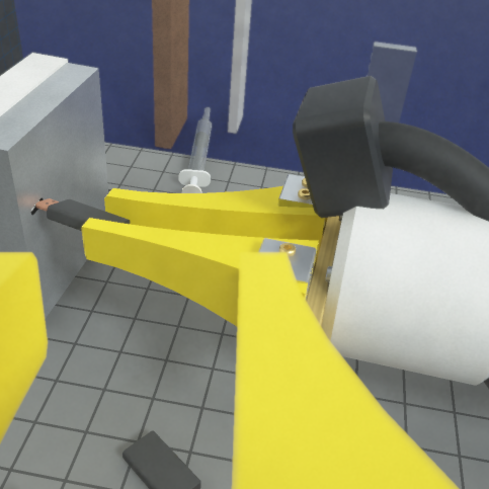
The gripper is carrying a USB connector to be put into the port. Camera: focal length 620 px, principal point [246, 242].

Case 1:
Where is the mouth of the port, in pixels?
[37, 206]
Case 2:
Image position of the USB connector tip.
[42, 203]
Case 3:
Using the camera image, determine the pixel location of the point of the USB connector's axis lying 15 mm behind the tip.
[75, 214]
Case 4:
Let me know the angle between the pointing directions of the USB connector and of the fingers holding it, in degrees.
11 degrees
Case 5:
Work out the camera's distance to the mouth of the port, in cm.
24.4 cm
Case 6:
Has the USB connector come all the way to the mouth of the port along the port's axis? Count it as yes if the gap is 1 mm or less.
yes
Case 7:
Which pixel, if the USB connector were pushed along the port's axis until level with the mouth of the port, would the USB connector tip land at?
[40, 202]
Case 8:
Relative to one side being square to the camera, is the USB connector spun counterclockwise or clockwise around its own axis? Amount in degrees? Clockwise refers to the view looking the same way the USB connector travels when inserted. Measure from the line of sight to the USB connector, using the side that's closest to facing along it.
counterclockwise, 25 degrees
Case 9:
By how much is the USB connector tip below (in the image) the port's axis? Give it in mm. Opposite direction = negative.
-1.7
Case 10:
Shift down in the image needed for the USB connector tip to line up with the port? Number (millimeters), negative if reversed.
1.7
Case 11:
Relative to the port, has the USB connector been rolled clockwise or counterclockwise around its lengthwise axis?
clockwise
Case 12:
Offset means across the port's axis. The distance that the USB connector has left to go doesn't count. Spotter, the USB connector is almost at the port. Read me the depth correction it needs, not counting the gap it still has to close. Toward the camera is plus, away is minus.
+2.0 mm
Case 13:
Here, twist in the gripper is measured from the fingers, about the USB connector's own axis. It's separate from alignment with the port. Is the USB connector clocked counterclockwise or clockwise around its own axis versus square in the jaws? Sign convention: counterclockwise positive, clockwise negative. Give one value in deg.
-18
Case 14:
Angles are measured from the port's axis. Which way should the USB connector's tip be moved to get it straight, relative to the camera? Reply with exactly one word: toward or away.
toward
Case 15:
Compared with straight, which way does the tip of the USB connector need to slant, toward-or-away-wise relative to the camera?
Toward the camera
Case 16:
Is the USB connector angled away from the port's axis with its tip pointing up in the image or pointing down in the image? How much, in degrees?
up, 6 degrees
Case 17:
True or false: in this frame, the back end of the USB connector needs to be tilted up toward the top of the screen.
True
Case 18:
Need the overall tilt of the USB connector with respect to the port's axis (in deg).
11 degrees
